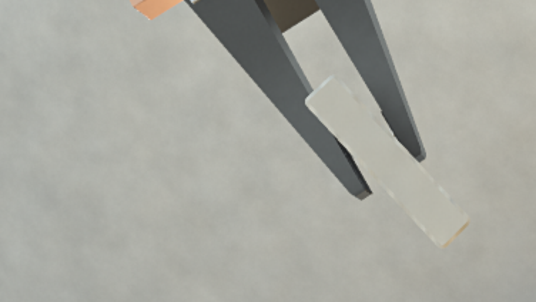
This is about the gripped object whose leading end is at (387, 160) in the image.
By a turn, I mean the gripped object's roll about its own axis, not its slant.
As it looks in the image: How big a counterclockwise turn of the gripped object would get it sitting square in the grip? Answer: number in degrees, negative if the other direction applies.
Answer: -10.8
